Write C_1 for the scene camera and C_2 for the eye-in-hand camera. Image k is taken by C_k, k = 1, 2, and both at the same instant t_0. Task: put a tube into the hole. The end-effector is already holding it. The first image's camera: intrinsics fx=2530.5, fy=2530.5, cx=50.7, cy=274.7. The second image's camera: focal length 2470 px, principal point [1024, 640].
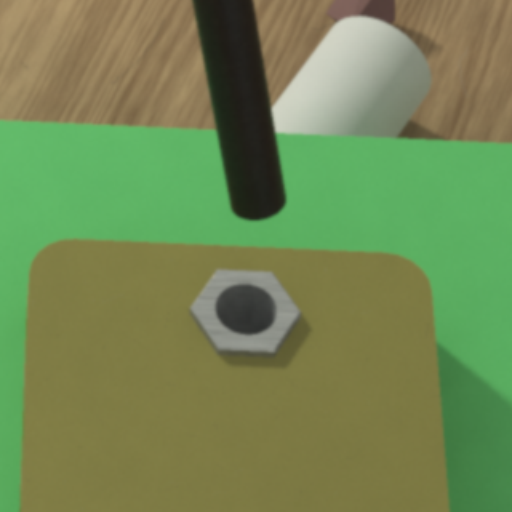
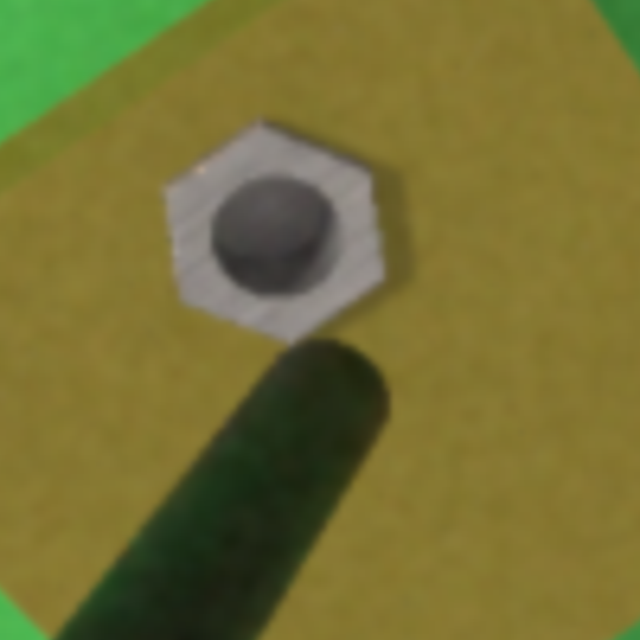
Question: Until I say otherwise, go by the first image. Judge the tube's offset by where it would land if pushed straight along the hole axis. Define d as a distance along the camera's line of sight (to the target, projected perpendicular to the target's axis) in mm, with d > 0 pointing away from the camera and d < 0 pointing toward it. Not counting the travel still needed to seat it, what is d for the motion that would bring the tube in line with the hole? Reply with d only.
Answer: 2
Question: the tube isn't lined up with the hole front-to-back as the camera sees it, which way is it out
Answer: forward, toward the camera
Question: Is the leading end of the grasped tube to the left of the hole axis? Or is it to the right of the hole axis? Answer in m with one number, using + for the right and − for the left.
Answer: -0.002
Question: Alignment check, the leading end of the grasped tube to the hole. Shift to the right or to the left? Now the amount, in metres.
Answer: Right, 0.002 m
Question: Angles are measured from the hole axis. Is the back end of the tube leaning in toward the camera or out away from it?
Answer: away
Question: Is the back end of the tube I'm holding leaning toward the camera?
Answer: No.
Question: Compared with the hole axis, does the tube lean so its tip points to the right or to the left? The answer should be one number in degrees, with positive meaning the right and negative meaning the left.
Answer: 16
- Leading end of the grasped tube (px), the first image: [258, 201]
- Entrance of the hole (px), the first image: [246, 309]
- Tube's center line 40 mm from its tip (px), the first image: [230, 44]
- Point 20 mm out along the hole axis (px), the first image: [256, 255]
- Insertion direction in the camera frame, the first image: [-0.05, 0.57, 0.82]
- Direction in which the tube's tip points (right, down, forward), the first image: [0.19, 0.73, 0.65]
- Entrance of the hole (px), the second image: [277, 237]
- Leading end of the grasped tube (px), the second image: [326, 399]
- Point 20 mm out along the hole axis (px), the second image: [301, 296]
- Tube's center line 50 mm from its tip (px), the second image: [185, 604]
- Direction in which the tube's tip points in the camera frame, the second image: [-0.06, -0.39, 0.92]
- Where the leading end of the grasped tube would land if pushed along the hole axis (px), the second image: [273, 264]
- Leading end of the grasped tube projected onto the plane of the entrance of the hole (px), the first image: [236, 316]
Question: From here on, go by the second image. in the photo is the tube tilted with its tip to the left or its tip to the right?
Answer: right
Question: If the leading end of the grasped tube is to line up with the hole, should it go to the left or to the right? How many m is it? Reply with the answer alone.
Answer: Right, 0.001 m
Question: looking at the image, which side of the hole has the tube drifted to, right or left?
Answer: left
